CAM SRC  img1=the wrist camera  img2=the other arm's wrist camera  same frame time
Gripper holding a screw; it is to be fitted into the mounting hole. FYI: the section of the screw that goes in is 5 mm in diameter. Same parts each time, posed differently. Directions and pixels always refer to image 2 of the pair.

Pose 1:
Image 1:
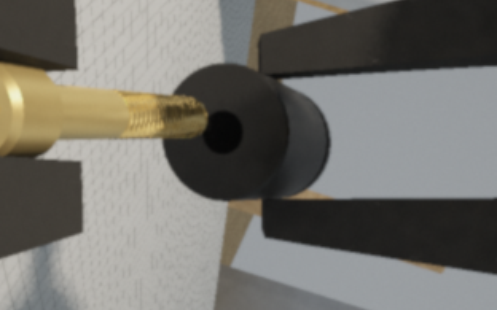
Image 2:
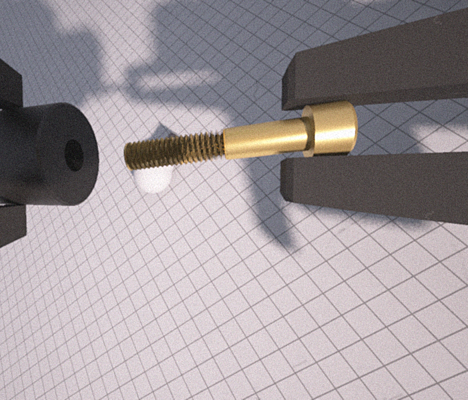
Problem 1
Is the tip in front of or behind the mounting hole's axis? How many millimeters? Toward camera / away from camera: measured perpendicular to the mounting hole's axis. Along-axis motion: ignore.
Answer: 1.0 mm in front

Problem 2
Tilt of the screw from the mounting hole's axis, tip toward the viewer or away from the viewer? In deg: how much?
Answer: 3.0° toward

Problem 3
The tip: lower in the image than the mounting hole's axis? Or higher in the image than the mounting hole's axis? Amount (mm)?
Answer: 0.7 mm lower

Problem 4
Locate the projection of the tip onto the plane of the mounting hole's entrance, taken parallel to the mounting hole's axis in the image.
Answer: [71, 159]

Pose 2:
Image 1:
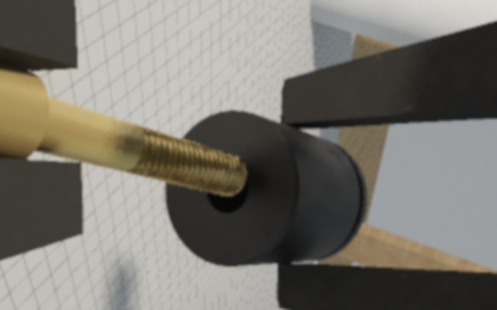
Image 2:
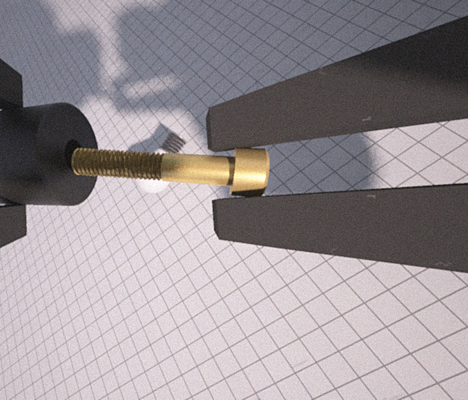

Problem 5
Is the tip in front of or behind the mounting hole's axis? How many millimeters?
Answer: 1.8 mm in front

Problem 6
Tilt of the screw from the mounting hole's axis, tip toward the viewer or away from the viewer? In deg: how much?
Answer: 6.2° toward

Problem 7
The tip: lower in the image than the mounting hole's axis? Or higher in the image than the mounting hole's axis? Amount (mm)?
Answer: 1.1 mm lower

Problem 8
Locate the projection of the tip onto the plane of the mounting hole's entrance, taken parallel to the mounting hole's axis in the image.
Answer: [69, 161]
